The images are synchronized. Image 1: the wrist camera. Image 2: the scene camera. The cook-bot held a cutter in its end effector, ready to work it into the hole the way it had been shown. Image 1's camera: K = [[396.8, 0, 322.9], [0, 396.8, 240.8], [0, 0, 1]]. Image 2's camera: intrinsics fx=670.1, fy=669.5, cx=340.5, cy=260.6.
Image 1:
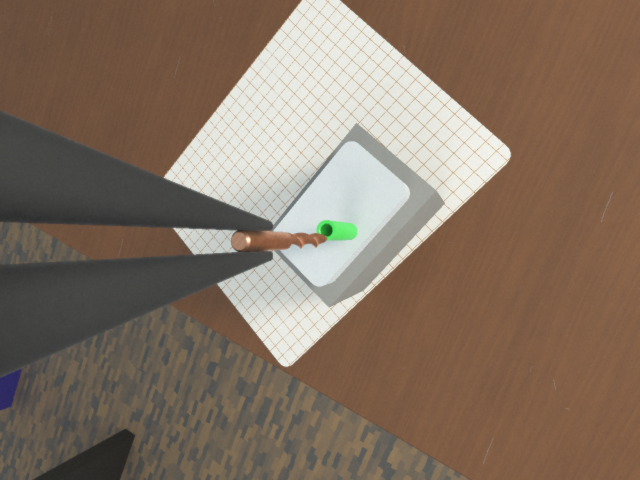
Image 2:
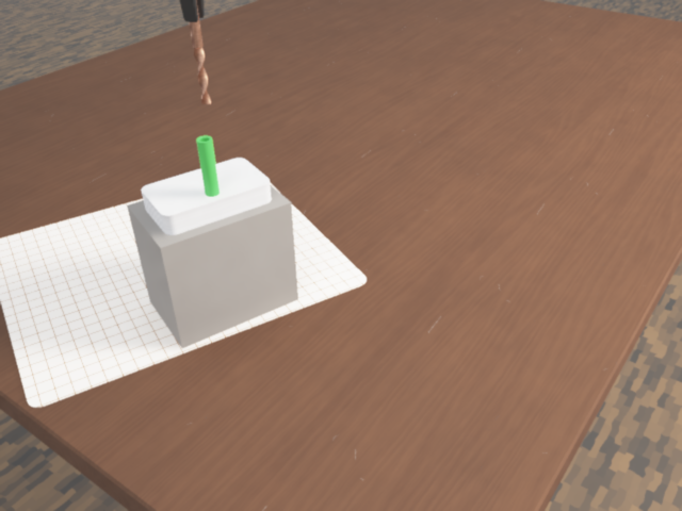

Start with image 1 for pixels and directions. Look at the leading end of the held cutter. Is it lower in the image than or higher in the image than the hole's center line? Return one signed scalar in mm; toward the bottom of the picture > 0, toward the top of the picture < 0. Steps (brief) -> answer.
Leading end at [320, 240], hole at [326, 230]
Gap along the axis ≈ 30.8 mm
Pushed straight in, it lands at [340, 240]
Its miss has a component of 9.7 px toward the bottom of the picture
Scale that way ≈ 1.81 px/mm
Offset = 9.7 / 1.81 = 5.4 mm
=> 5.4

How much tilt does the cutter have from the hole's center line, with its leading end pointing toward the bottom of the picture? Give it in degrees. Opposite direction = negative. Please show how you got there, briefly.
Leading end at [320, 240]
50 mm back along its center line: [271, 240]
If it were straight, that would be at [271, 240]
The difference has a component of 0.0 px toward the top of the picture
At about 2.81 px/mm, that's 0.0 / 2.81 = 0.0 mm
Its tail end leans asin(0.0 / 50) = 0° that way
=> 0

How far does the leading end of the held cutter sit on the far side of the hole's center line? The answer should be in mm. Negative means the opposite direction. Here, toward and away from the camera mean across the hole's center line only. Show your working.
Image 1: leading end at [320, 240], hole at [326, 230]
Image 2: leading end at [206, 103], hole at [204, 139]
Let g be the gap along the axis, d the offset away from image 1's camera, and s the offset downward in image 1
s ≈ 5.4 mm
In image 1 it looks 2.1 mm out along the axis: 0.34 g + 0.94 d - 0.03 s = 2.1
In image 2 it looks 24.2 mm out along the axis: 0.91 g + 0.2 d - 0.37 s = 24.2
Solving: g = 30.7 mm, d = -8.7 mm
=> -8.7
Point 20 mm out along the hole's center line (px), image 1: [312, 229]
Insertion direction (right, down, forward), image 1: [0.35, -0.01, 0.94]
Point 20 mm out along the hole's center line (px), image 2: [200, 113]
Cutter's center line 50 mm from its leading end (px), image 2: [195, 31]
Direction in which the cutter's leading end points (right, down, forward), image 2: [0.02, 0.81, 0.59]
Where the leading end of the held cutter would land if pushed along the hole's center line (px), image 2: [212, 143]
